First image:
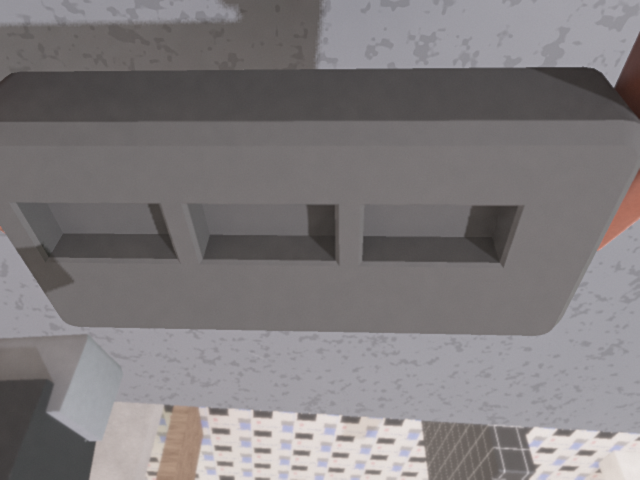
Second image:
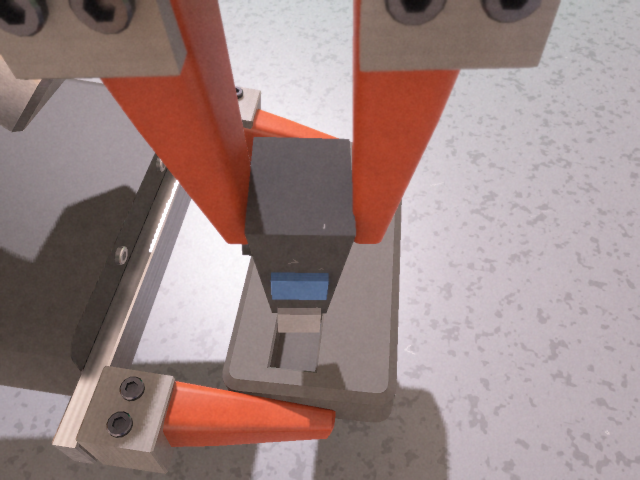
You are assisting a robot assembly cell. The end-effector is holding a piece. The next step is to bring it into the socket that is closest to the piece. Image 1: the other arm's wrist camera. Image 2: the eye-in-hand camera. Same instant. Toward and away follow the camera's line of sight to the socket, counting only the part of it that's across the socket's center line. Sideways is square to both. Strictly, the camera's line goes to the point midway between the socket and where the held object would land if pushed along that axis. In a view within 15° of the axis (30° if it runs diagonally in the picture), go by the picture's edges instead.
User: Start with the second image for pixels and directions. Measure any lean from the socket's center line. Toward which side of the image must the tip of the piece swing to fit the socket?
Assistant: Right
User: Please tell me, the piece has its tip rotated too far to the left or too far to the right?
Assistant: Too far to the left.
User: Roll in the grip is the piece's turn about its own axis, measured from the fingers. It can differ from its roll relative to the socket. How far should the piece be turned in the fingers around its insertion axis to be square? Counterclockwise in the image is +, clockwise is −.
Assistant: -2.4°
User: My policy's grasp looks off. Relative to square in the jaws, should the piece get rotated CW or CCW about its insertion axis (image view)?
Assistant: CW
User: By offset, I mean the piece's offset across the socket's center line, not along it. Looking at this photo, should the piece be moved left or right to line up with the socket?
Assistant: It should be moved left.
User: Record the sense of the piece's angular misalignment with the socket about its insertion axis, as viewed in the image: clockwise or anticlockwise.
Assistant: anticlockwise
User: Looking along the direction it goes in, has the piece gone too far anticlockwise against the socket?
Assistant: Yes
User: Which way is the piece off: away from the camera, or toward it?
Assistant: toward
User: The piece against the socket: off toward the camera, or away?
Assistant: toward the camera
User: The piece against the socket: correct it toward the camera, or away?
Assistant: away
